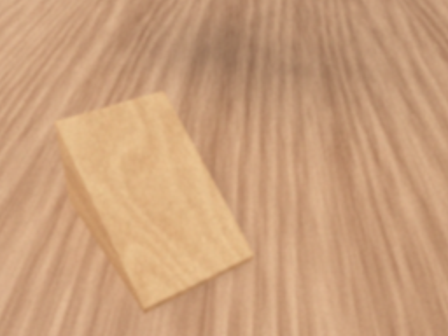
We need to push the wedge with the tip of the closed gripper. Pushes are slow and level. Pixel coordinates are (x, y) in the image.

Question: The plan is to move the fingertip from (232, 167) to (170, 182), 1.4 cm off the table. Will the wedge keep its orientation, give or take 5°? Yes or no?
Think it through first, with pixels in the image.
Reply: In the image, it goes mostly left.
The center of mass is at (143, 190).
The push's line passes through the center of mass.
Pushing left, through the center of mass, slides it with almost no turn.
Answer: Yes
